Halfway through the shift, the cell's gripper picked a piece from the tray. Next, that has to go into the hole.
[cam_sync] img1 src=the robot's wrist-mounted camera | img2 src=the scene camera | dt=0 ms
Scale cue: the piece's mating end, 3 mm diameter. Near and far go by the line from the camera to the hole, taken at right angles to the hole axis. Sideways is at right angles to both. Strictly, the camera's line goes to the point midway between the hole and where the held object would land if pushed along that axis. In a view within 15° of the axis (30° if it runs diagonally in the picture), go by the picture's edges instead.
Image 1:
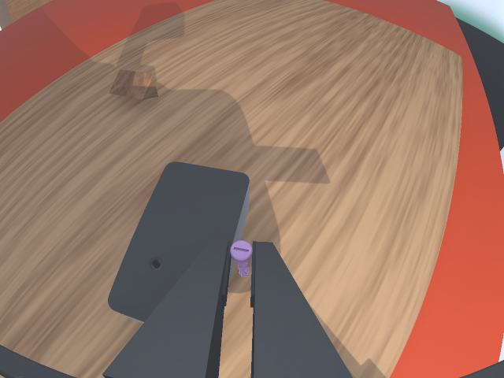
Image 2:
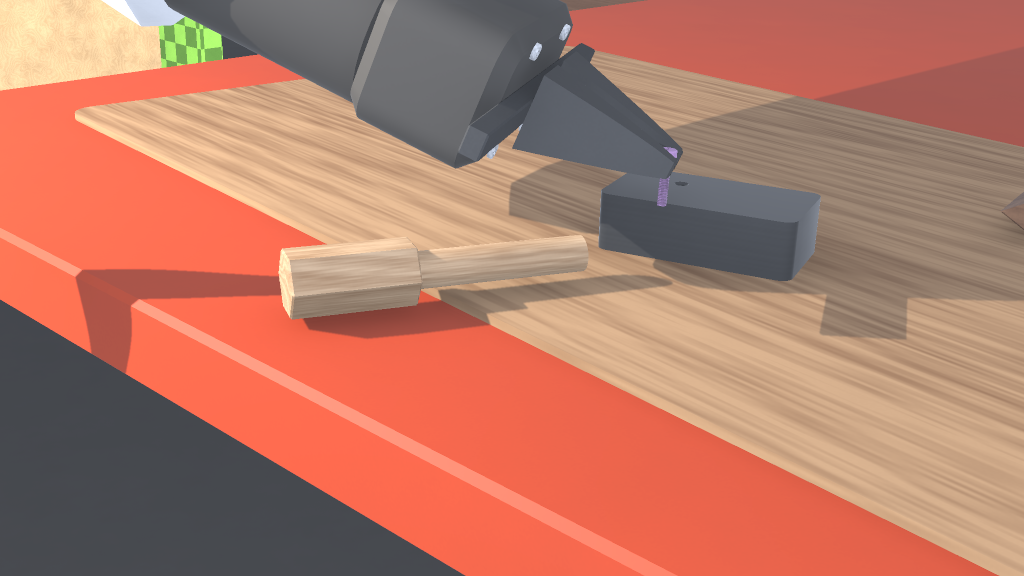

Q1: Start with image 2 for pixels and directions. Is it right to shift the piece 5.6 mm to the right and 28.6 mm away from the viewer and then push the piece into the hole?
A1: Not yet. Tilt the piece's top 2 degrees to the left, pivoting on its tip. Then make that move, and slide it straight in.
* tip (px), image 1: x=243, y=273
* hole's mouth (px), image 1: x=155, y=263
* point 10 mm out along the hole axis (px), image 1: x=146, y=251
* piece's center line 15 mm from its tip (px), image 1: x=241, y=253
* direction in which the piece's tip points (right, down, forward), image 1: [0.01, 0.61, 0.79]
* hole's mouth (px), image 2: x=681, y=183
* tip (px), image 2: x=661, y=205
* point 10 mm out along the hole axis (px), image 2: x=683, y=153
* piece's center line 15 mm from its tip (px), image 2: x=667, y=156
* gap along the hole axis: 1.2 mm
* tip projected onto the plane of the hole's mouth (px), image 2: x=661, y=208
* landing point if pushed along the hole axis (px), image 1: x=243, y=274
